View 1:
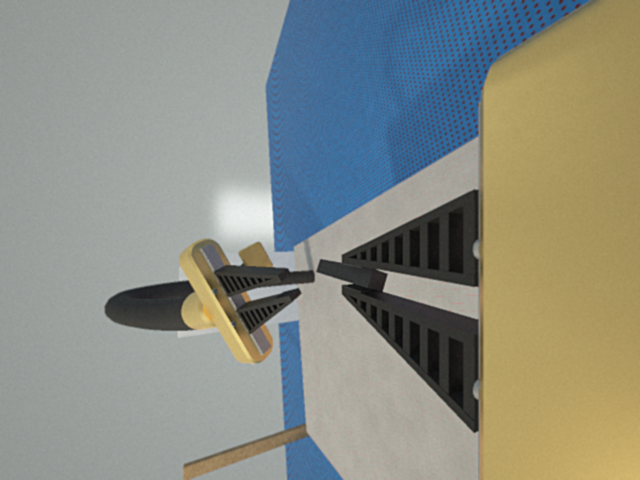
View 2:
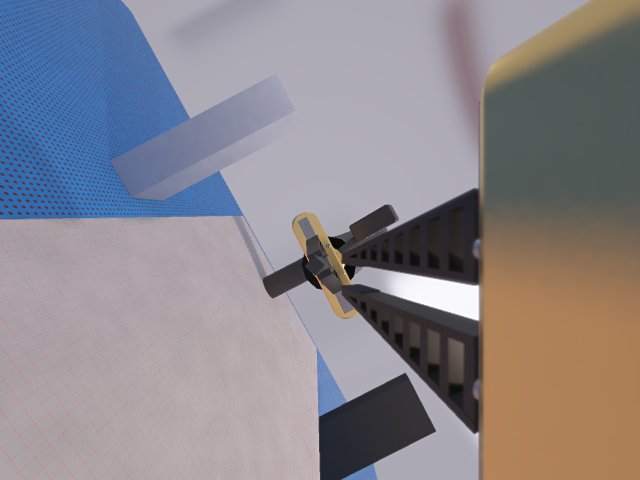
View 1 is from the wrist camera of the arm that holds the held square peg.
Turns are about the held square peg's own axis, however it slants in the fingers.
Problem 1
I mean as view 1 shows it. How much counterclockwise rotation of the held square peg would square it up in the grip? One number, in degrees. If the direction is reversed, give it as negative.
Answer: 20
